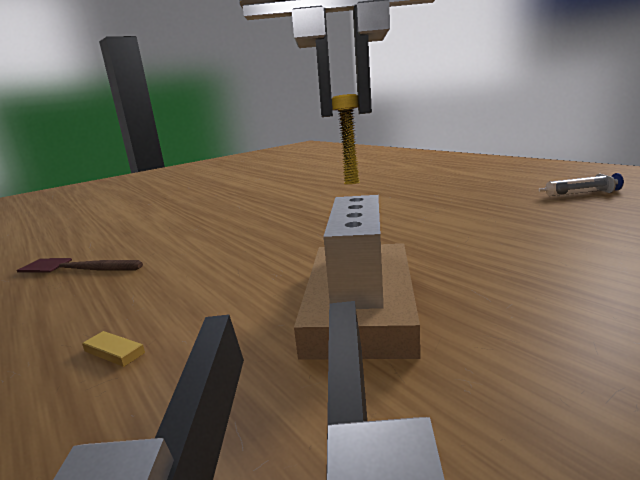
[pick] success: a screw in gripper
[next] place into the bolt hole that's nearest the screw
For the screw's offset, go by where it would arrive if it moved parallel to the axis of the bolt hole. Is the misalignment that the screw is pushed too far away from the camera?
Yes
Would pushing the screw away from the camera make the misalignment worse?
Yes
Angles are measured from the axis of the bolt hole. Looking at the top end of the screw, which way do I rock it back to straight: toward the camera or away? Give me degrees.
Toward the camera, 7°
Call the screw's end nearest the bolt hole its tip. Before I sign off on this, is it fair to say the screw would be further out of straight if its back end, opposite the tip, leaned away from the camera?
Yes
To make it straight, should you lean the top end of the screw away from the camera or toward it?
toward
